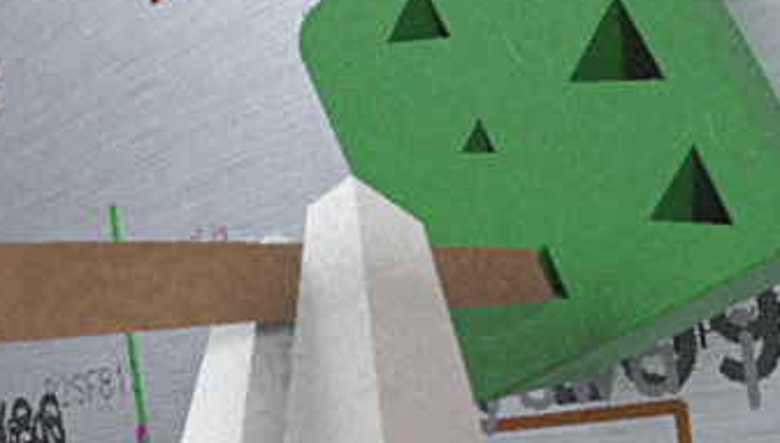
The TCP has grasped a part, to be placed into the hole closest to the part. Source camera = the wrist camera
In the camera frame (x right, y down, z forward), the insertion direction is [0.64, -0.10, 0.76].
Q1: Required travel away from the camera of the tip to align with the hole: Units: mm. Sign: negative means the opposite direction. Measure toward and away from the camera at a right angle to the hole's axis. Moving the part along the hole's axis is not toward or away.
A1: 2.8
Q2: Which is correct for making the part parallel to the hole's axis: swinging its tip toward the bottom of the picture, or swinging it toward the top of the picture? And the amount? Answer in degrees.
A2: up, 0.1°
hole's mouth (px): (542, 279)
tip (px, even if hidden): (531, 281)
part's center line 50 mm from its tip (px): (277, 290)
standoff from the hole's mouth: 8.6 mm
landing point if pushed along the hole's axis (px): (559, 280)
